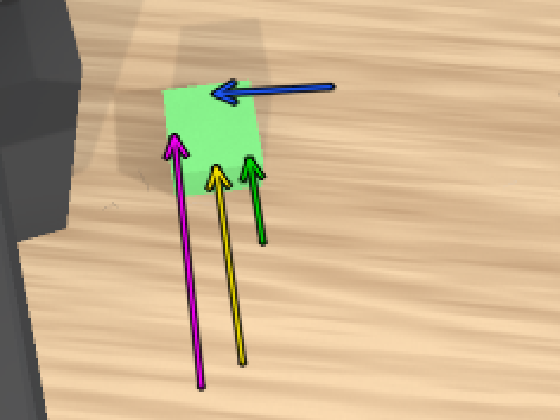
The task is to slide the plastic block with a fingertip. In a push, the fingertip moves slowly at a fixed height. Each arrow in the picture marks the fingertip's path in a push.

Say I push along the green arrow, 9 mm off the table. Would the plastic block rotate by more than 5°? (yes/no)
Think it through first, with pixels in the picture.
The push goes from (262, 242) to (249, 159).
In the picture, it goes mostly up.
The center of mass is at (212, 138).
The push's line passes right of the center of mass.
Pushing up, right of the center of mass, turns it counterclockwise.
Answer: yes
